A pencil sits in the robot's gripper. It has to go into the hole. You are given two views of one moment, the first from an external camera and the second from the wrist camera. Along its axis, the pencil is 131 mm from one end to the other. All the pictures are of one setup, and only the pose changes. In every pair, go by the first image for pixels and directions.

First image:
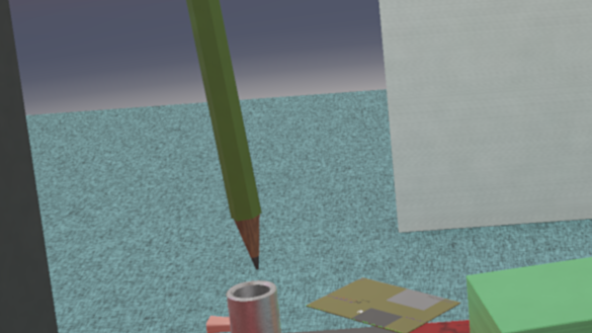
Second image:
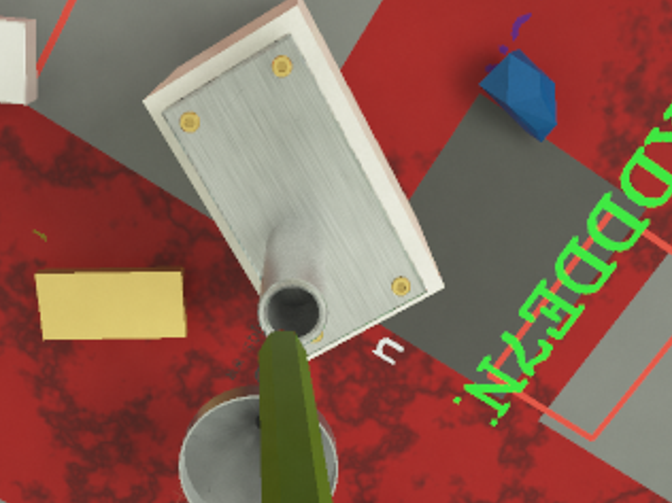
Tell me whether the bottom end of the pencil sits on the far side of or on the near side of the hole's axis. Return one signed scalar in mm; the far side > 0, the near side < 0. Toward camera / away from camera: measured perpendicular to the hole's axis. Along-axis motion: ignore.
-1.8
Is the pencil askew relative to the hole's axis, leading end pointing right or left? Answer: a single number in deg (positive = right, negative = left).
5
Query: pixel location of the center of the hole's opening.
x=251, y=289
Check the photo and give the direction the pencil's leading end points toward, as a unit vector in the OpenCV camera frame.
[0.16, 0.97, 0.21]

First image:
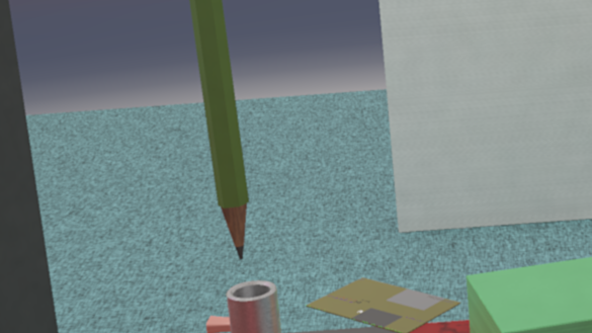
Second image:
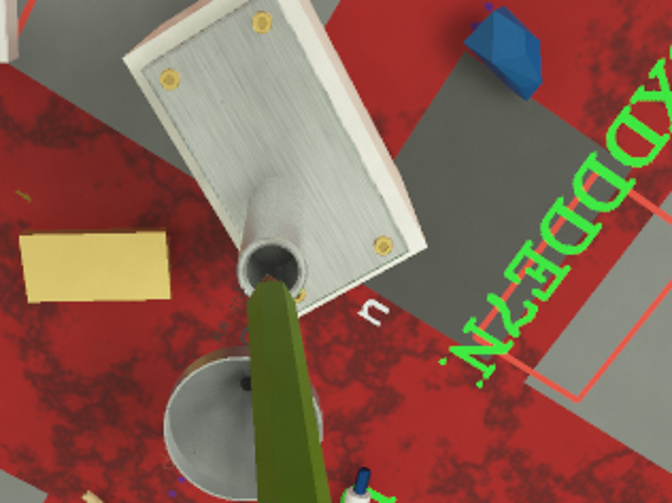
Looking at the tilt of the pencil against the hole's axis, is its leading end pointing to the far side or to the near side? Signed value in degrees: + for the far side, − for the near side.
-3
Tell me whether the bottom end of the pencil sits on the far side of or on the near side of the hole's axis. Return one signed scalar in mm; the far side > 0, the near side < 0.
-1.5
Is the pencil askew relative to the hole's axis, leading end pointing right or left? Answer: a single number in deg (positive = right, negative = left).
1
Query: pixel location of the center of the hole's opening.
x=251, y=289
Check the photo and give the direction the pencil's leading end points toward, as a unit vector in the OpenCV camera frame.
[0.10, 0.98, 0.16]

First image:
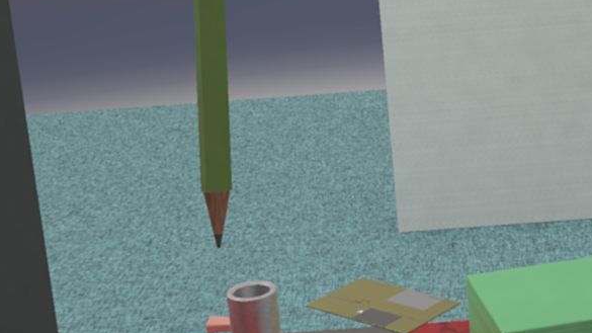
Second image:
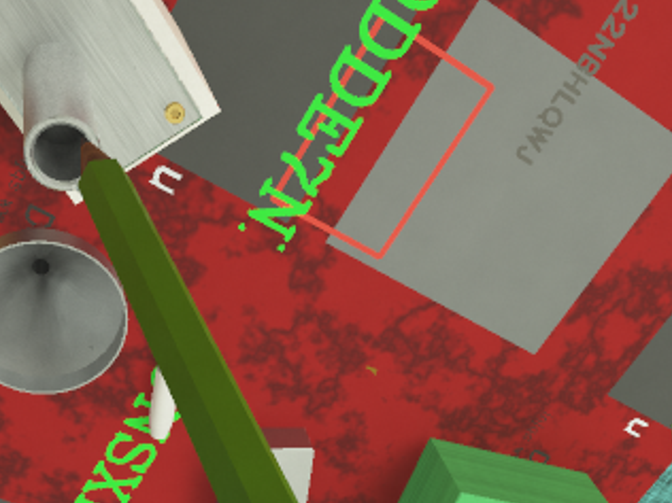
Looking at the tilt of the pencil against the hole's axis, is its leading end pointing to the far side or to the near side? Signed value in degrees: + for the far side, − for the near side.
-11
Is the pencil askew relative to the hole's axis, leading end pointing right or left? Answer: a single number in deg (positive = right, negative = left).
-4
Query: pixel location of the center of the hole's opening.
x=251, y=289
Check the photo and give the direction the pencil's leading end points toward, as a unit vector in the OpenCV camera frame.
[0.04, 1.00, 0.02]

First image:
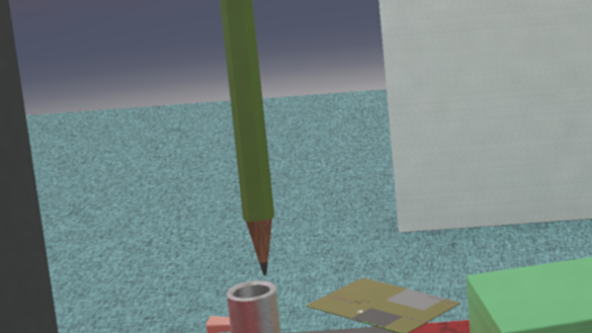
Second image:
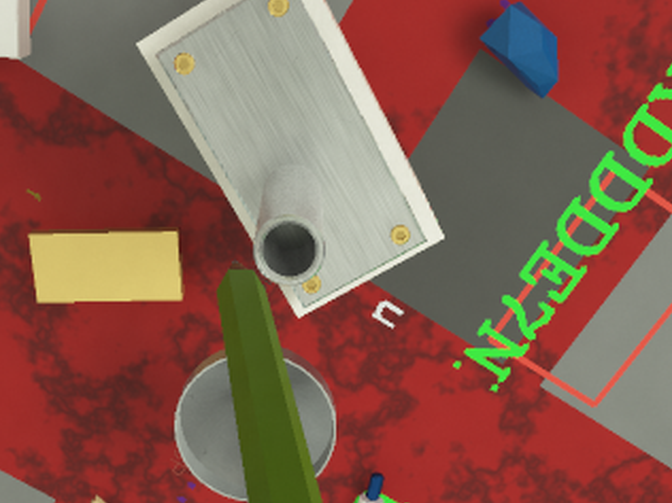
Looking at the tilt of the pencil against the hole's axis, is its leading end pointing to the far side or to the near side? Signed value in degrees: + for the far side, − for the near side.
-8
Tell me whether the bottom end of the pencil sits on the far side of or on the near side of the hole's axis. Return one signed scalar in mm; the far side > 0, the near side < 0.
-10.3
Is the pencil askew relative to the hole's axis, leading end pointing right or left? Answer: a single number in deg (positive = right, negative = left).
0
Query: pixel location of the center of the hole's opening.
x=251, y=289
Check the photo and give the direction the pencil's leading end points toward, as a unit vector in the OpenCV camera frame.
[0.09, 0.99, 0.08]
